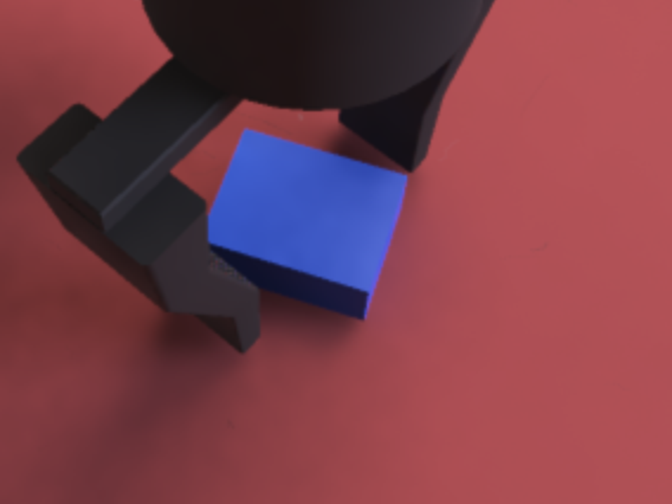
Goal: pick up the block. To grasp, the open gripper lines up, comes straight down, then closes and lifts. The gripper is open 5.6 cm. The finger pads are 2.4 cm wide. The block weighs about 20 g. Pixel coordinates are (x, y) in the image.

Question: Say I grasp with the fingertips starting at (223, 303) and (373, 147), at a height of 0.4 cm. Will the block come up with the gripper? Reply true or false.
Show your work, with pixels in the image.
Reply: Way in: clear.
The fingers overlap it by 1.3 cm from their tips.
Width at the pads: 4.0 cm
Once gripped, the pads press on it head-on.
Weight: about 20 g
Center of mass: (303, 223), 0.3 cm horizontally from the middle of where it's gripped
The pads can hold that.
Answer: true
